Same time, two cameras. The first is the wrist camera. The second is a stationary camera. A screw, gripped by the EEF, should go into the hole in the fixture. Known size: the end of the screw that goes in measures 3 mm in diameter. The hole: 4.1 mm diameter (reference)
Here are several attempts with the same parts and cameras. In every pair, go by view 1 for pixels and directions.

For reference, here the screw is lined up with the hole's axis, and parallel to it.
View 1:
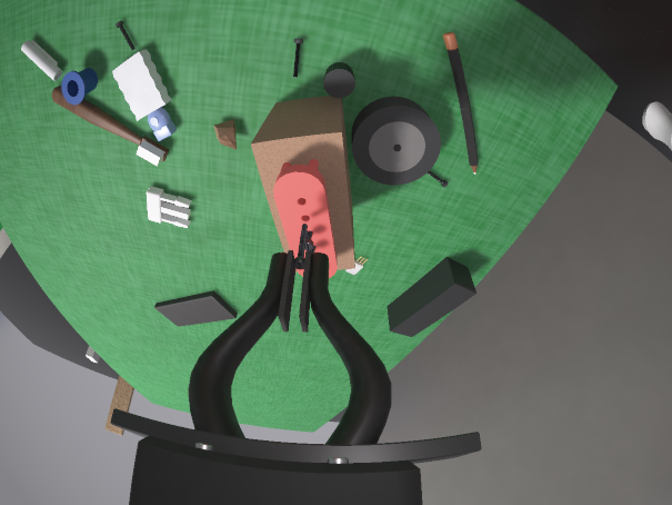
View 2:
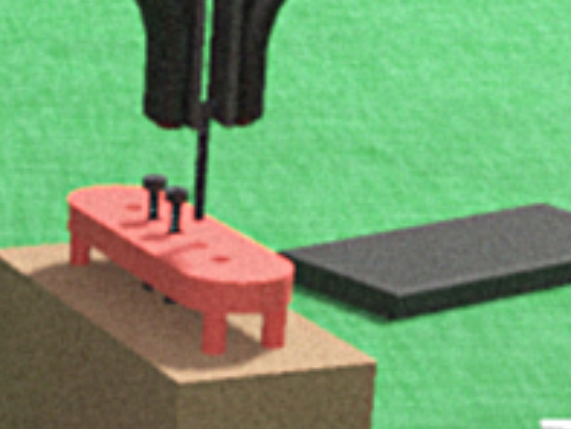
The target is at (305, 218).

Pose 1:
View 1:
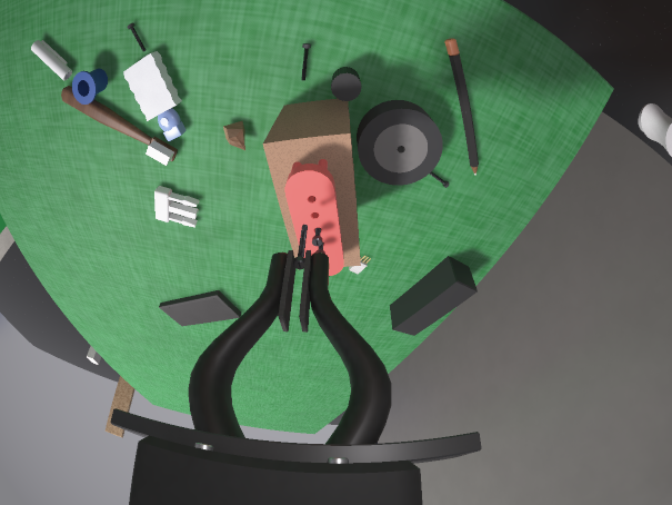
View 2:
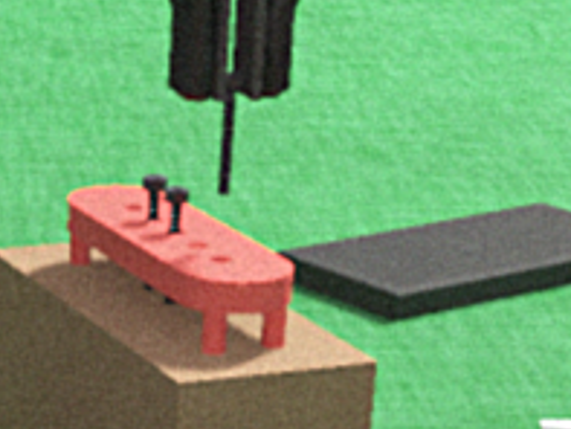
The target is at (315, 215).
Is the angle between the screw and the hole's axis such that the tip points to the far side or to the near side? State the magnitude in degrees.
0 deg

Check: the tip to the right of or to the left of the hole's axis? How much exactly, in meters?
Left, 0.0046 m

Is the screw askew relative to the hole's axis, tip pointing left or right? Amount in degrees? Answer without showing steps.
0 deg
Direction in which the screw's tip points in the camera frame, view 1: [0.00, -0.72, 0.69]

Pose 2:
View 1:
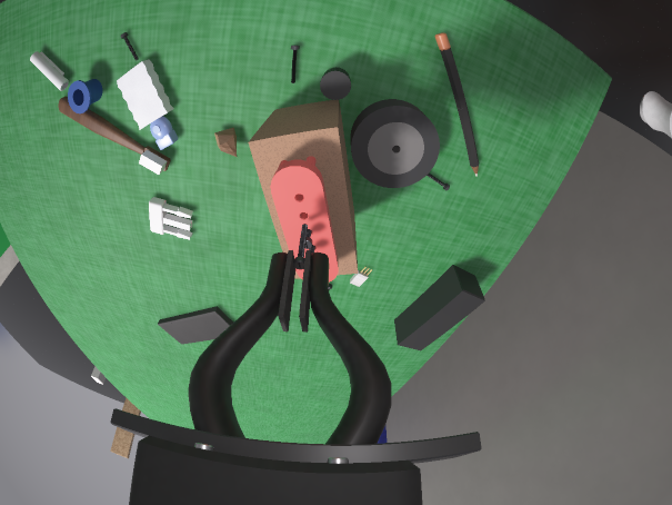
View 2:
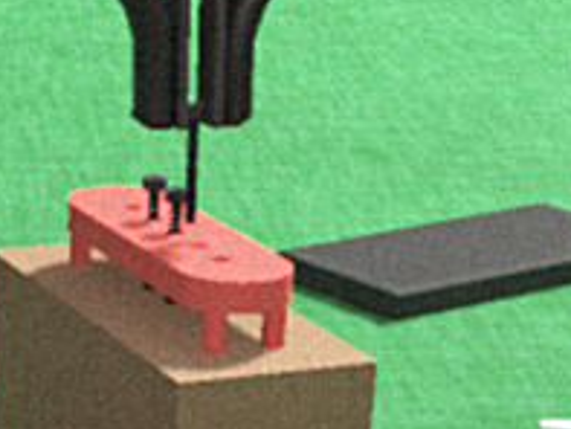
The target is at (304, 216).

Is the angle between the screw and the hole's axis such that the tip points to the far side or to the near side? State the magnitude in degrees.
Near side, 5 deg

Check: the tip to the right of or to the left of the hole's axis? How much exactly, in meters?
Right, 0.0013 m

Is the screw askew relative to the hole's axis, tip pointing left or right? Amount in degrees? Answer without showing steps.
Left, 1 deg
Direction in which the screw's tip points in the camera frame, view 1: [0.00, -0.73, 0.68]
